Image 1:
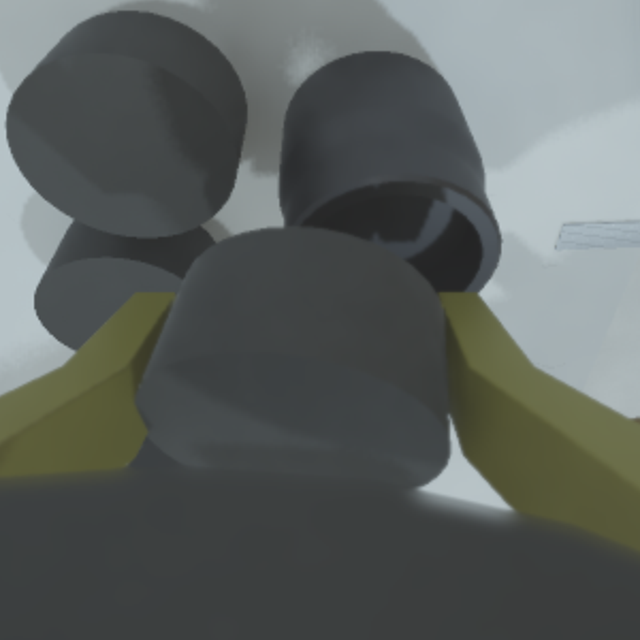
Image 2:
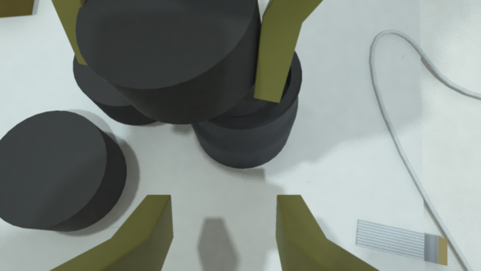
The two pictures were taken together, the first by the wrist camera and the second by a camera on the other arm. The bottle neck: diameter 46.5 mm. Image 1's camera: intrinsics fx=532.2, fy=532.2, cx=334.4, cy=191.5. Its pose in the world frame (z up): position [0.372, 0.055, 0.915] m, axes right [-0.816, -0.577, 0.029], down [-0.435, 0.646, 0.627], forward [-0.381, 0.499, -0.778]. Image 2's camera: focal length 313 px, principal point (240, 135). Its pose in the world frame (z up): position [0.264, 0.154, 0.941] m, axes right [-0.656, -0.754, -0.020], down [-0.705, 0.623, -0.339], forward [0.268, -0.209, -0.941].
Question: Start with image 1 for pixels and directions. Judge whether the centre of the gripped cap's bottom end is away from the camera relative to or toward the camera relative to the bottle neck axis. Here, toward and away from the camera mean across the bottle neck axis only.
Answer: away
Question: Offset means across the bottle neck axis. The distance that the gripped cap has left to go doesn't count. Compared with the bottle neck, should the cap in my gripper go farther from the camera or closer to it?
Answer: It should go closer to the camera.
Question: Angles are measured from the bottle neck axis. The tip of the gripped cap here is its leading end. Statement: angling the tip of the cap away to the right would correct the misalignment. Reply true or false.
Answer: false
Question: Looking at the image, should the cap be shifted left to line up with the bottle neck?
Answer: No
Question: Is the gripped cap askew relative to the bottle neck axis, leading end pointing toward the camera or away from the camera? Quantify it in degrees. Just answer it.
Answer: toward, 1 degree
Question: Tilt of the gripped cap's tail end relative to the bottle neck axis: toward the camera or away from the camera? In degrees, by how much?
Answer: away, 1 degree
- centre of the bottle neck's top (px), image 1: (392, 264)
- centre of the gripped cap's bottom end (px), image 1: (311, 318)
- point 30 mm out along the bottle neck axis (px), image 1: (412, 396)
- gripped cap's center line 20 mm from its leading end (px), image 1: (294, 415)
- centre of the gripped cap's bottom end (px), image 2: (190, 55)
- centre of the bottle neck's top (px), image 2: (240, 71)
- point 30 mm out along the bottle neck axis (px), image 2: (239, 16)
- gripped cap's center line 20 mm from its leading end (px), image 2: (168, 15)
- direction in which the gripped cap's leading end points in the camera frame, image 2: [0.16, 0.33, 0.93]
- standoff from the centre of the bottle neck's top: 0.011 m
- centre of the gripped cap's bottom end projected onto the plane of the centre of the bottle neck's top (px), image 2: (194, 71)
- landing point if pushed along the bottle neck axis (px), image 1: (311, 279)
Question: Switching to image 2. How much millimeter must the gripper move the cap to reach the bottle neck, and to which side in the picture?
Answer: 17 mm to the right
